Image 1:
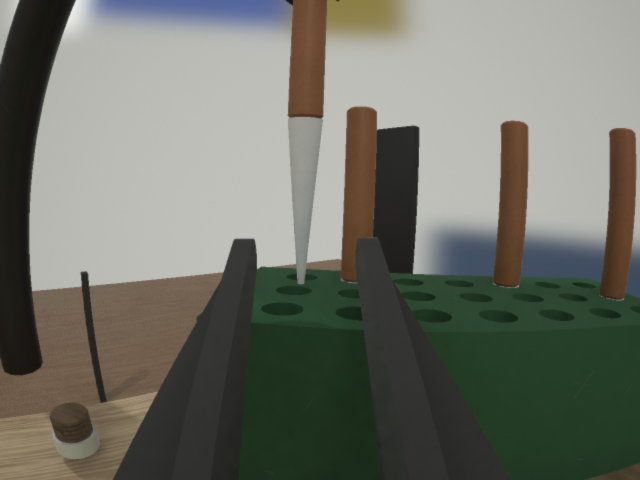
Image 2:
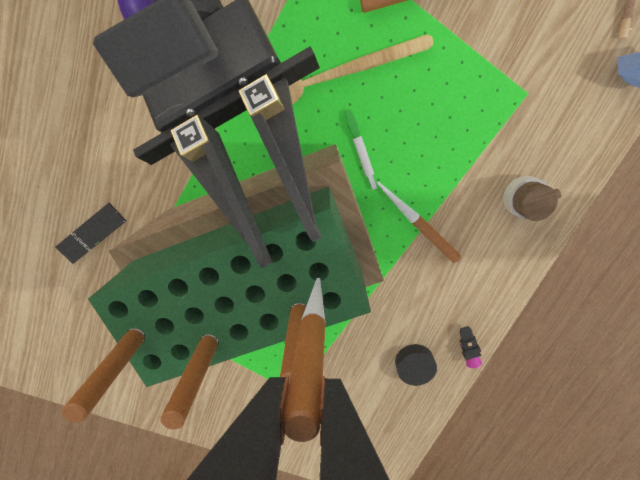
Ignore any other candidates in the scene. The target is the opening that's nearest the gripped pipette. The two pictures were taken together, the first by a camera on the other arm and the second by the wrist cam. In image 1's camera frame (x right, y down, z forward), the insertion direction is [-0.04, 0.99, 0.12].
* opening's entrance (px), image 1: x=293, y=290
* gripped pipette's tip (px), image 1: x=300, y=283
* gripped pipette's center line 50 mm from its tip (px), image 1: x=305, y=129
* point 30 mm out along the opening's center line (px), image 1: x=296, y=196
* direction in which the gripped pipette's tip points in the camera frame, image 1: [-0.03, 0.98, 0.19]
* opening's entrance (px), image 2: x=318, y=271
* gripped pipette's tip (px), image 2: x=318, y=279
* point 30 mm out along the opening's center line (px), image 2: x=317, y=296
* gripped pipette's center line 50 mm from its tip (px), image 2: x=313, y=320
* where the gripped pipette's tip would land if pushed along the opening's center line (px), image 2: x=318, y=278
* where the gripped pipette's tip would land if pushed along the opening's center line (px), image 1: x=300, y=287

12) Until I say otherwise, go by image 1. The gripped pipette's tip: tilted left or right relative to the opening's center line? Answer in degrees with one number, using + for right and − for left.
0

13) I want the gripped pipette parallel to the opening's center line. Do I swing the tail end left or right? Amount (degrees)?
0°

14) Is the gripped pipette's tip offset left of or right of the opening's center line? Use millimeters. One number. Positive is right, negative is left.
+2.3

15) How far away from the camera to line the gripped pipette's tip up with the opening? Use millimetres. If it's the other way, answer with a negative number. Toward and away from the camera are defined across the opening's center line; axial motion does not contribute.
-3.6

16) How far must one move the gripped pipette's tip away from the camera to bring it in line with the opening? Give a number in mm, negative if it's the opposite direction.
-3.6

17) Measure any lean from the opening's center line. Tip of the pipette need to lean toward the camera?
Yes

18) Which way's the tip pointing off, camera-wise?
Away from the camera.
